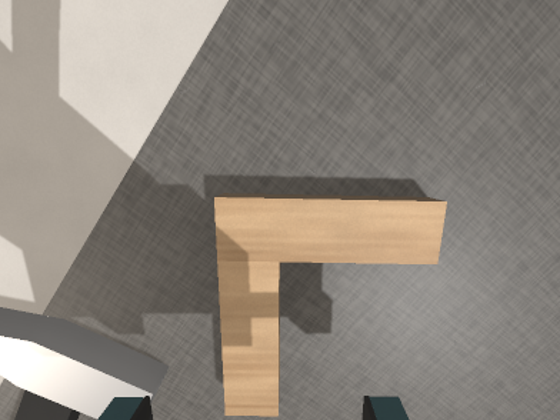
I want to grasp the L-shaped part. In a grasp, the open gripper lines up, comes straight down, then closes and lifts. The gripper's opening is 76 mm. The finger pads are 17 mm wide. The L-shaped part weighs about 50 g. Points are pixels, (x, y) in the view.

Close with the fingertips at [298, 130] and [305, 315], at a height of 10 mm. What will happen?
It's held firmly, and lifts cleanly.
